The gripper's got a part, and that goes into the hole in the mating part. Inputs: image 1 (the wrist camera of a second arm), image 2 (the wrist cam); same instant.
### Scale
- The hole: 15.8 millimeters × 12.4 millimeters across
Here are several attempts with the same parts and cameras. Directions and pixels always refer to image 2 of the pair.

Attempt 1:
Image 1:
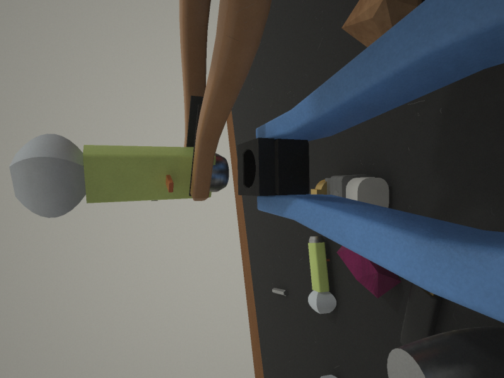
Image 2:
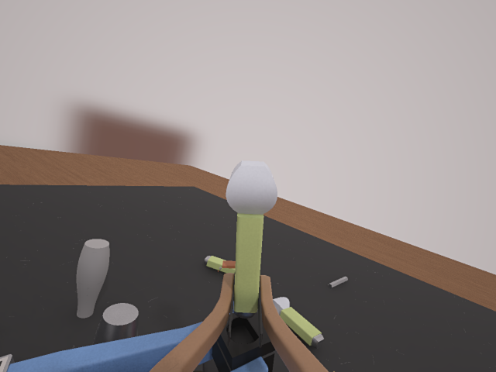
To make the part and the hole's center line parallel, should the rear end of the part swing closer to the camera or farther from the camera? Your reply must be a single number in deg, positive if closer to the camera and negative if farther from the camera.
0

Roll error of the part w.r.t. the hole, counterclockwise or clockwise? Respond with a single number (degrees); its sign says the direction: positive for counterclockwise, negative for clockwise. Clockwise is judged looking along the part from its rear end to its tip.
-29

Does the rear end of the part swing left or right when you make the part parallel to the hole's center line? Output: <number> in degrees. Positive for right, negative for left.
+1

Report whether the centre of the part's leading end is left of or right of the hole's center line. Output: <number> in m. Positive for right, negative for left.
0.000

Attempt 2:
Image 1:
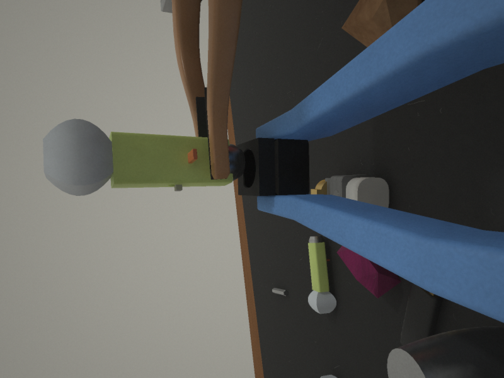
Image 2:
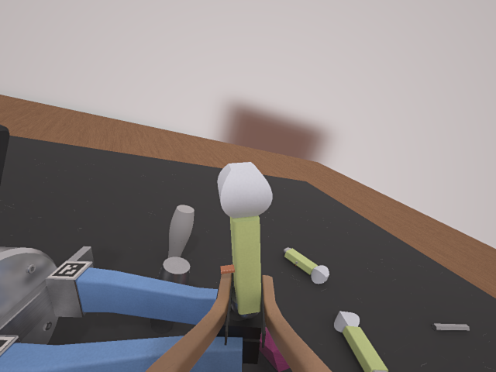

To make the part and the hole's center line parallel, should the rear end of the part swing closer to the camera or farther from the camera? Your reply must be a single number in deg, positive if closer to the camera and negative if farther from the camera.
0

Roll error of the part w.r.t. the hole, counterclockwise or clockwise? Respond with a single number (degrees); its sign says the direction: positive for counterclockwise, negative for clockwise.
+10

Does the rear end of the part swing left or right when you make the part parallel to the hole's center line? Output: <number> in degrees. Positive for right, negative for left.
+6

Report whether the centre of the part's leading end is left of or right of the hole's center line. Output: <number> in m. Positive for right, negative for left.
+0.005

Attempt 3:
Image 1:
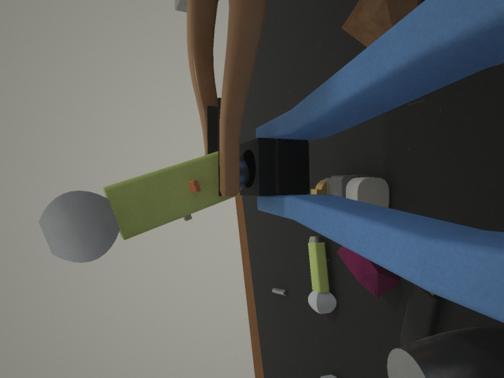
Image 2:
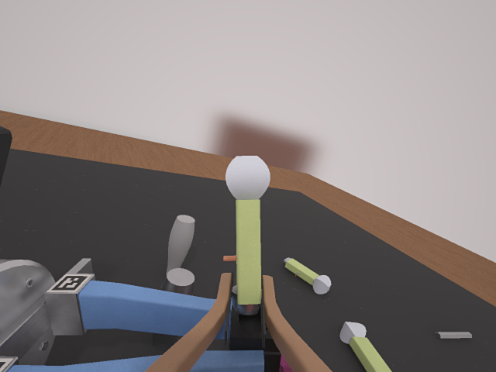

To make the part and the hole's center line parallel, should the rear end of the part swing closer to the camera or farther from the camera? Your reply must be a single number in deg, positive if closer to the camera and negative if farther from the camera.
+17

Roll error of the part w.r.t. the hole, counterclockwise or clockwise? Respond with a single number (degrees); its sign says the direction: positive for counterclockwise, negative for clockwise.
+2

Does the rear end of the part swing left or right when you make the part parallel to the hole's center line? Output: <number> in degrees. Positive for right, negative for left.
+6

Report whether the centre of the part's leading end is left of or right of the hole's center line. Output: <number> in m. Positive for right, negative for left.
-0.004
